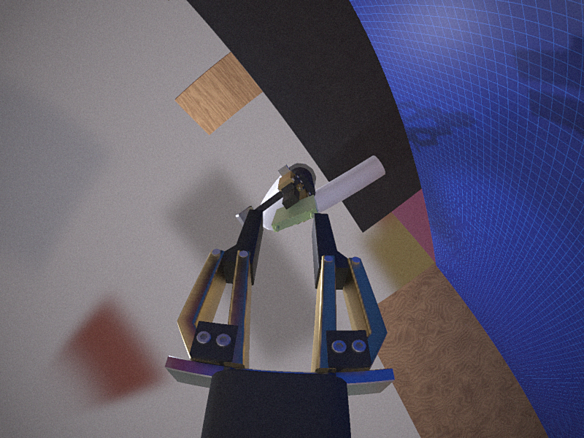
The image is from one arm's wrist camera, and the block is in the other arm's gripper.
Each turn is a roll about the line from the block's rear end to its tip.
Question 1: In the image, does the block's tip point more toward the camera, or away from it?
toward

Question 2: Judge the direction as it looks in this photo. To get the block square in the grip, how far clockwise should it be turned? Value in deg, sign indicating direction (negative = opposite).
-13

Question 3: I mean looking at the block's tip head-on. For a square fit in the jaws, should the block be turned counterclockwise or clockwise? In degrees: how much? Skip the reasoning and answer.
counterclockwise, 13°

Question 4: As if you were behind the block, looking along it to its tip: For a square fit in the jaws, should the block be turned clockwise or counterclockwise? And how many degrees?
clockwise, 13°

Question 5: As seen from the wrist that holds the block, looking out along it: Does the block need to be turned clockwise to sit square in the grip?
yes
